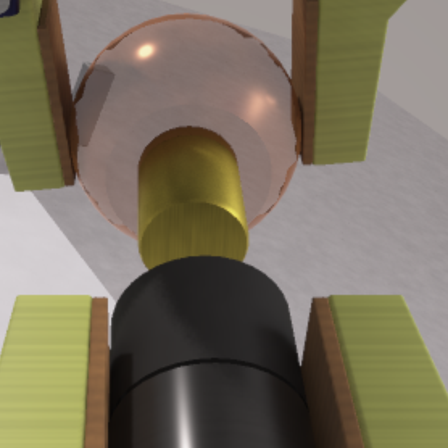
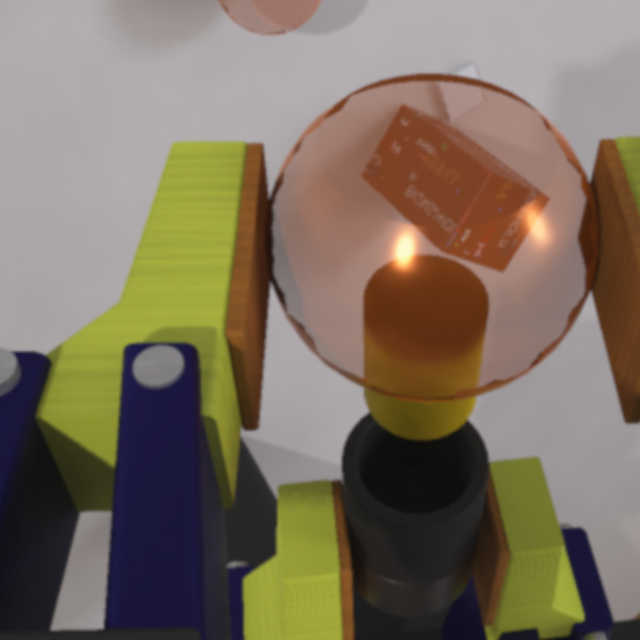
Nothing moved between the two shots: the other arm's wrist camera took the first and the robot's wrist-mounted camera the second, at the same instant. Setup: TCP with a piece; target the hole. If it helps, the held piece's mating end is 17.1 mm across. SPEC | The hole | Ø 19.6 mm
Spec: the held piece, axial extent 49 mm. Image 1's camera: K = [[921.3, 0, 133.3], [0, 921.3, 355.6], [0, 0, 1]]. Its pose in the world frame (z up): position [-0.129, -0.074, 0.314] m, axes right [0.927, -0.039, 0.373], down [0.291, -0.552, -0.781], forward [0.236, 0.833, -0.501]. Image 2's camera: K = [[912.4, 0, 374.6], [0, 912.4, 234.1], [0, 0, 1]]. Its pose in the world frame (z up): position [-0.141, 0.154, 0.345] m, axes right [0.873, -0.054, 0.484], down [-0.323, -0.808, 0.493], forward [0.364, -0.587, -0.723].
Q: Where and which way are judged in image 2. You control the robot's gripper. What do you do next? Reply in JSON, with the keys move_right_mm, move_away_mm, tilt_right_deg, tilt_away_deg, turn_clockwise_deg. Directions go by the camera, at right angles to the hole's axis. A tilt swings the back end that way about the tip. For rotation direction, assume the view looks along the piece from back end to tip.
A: {"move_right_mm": 0.0, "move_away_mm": 0.0, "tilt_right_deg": 0, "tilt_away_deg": 0, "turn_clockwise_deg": 0}
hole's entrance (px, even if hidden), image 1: (200, 326)
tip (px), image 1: (193, 246)
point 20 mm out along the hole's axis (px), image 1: (193, 241)
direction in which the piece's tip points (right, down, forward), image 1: [0.00, 0.68, -0.74]
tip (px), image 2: (419, 394)
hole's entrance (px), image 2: (415, 459)
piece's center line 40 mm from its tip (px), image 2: (432, 201)
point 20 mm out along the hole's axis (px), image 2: (420, 388)
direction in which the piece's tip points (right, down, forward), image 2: [0.00, 0.71, 0.70]
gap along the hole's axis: 0.0186 m
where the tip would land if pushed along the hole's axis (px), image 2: (415, 459)
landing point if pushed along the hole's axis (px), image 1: (200, 326)
